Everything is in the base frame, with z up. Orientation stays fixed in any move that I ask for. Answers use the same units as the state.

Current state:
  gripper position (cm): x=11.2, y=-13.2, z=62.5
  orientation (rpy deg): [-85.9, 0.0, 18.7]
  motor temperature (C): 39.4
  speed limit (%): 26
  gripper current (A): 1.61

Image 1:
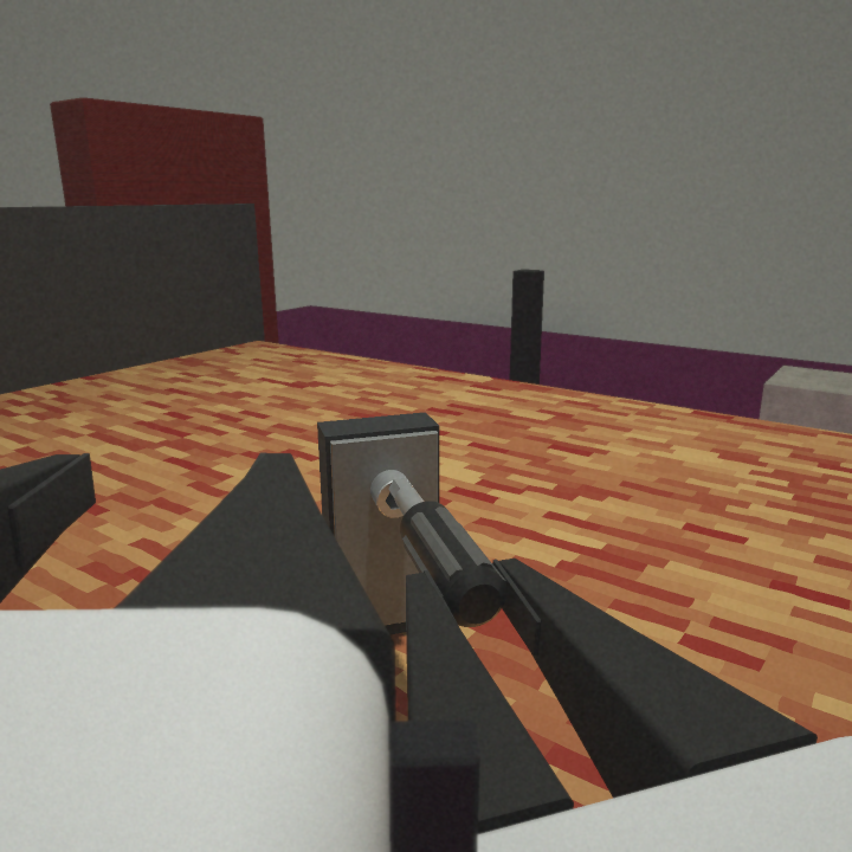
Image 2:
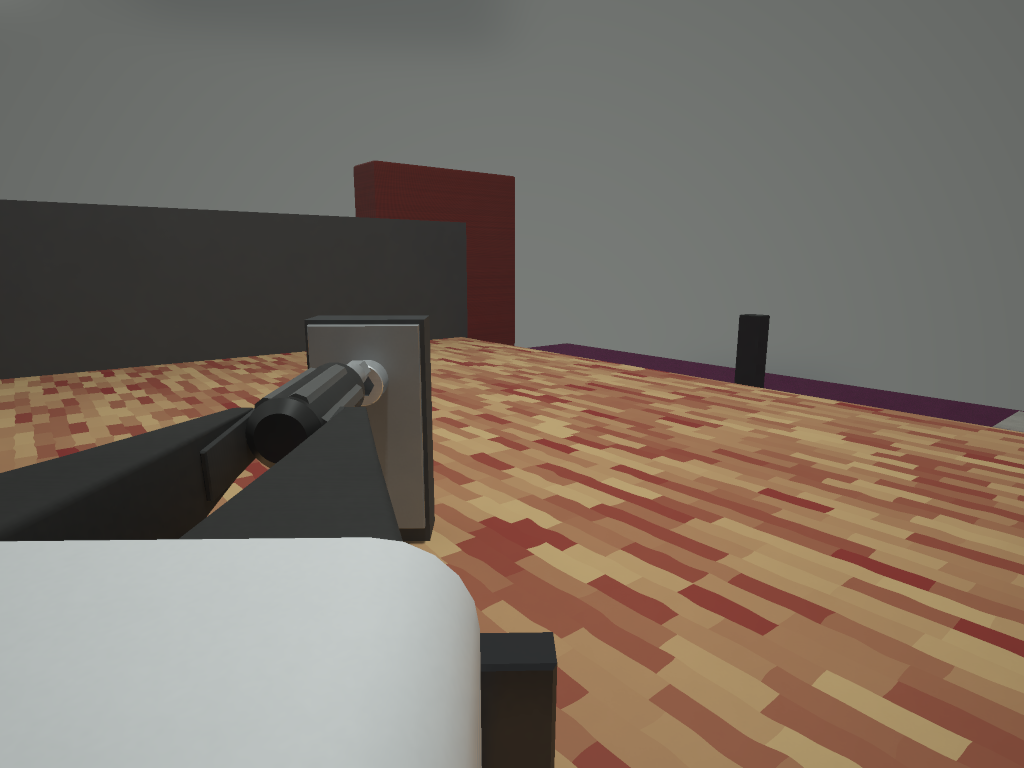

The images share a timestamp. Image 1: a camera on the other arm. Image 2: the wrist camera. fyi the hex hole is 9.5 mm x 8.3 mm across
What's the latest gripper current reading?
1.61 A

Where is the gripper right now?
x=11.2, y=-13.2, z=62.5
